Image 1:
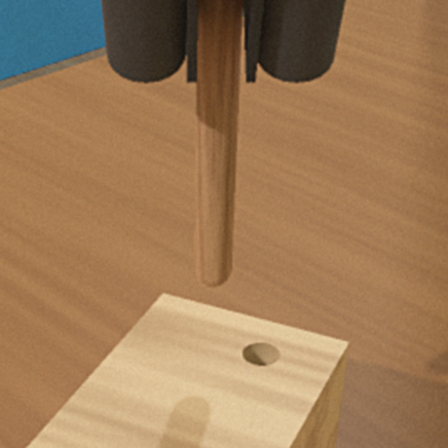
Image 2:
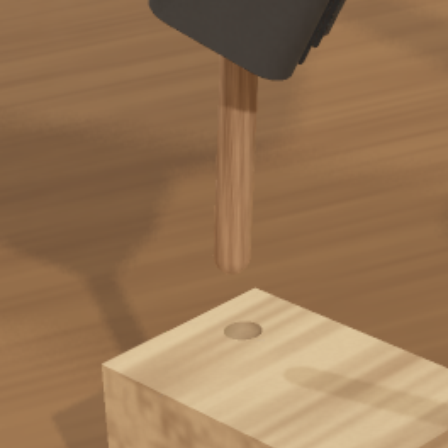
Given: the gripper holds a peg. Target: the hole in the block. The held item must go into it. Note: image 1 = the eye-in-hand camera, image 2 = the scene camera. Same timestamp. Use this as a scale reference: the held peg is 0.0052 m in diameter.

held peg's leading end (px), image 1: (212, 283)
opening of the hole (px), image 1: (261, 354)
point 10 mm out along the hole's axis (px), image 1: (264, 298)
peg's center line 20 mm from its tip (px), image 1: (215, 156)
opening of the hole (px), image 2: (243, 330)
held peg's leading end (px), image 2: (231, 271)
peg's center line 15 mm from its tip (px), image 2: (234, 175)
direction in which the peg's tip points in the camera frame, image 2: [-0.02, 0.88, 0.48]
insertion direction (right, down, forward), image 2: [0.06, 0.89, 0.46]
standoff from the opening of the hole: 14 mm
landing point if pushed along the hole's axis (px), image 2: (235, 355)
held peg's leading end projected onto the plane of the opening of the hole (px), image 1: (211, 360)
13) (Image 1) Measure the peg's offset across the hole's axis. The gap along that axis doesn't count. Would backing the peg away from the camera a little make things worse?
No
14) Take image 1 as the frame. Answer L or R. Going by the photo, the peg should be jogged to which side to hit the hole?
R
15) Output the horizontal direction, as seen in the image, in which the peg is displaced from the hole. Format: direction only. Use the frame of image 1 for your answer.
left
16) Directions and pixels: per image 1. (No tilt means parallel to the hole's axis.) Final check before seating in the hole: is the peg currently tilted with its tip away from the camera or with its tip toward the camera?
It is tilted with its tip 5° away from the camera.
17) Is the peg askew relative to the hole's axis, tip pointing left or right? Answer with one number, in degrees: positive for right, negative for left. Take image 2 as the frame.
-5
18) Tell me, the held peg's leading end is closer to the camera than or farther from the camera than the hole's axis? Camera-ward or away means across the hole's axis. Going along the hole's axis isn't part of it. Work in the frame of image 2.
closer
